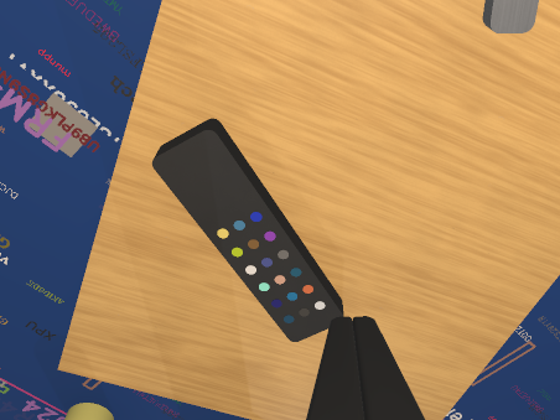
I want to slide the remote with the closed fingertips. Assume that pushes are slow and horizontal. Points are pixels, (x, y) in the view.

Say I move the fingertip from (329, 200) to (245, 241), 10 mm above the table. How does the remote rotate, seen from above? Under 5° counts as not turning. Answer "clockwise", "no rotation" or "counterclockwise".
counterclockwise
